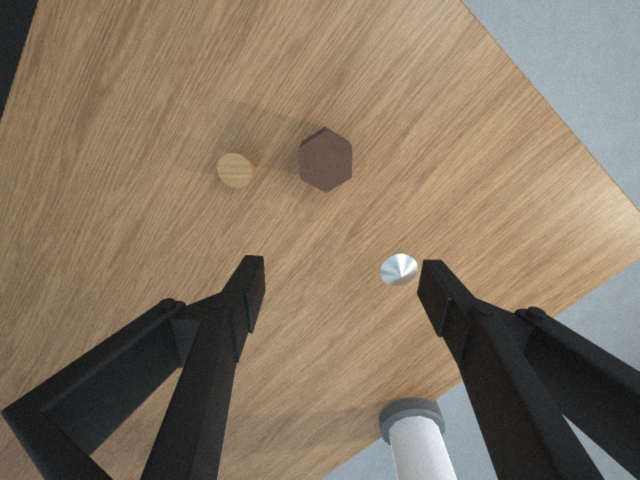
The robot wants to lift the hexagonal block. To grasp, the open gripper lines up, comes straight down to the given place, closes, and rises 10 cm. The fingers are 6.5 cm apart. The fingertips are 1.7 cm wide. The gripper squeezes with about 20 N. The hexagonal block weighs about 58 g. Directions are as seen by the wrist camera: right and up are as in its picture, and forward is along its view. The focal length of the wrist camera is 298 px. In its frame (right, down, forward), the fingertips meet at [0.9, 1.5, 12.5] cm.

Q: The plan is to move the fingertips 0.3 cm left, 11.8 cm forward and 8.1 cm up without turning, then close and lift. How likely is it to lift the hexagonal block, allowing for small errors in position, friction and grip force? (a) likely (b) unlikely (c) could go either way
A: a

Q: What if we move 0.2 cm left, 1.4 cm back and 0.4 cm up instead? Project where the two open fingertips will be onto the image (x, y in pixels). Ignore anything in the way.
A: [252, 266] and [426, 270]

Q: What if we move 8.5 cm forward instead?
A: [287, 259] and [379, 261]

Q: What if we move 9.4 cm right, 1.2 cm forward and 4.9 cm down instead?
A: [474, 377] and [615, 380]

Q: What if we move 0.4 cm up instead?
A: [264, 264] and [419, 267]

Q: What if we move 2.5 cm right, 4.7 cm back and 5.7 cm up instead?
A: [328, 74] and [576, 80]

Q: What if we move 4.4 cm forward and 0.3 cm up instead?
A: [279, 259] and [393, 261]

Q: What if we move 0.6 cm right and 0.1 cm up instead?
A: [280, 270] and [434, 273]
